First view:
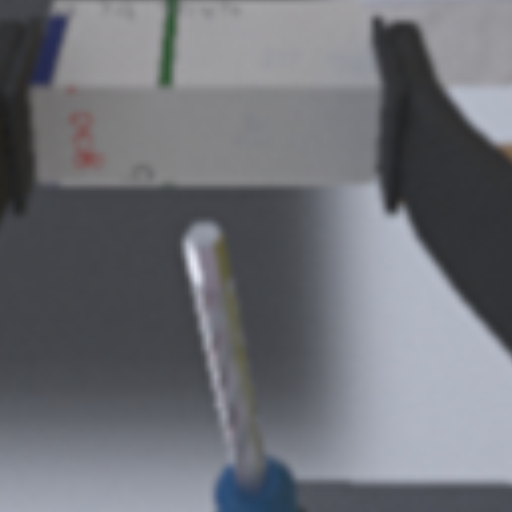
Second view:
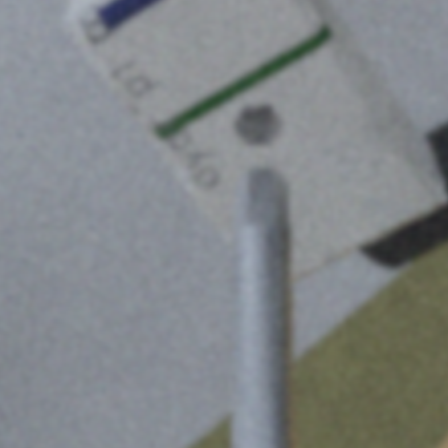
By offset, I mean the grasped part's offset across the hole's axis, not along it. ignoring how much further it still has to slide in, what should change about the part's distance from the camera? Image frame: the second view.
make it farther
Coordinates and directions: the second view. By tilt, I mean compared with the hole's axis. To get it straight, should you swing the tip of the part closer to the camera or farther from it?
farther
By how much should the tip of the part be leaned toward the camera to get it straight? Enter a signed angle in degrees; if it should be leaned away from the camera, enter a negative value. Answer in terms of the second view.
-11°
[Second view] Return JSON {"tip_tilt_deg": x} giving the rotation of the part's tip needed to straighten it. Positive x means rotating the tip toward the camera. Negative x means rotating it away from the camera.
{"tip_tilt_deg": -11}
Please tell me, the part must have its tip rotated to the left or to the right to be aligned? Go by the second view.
To the left.
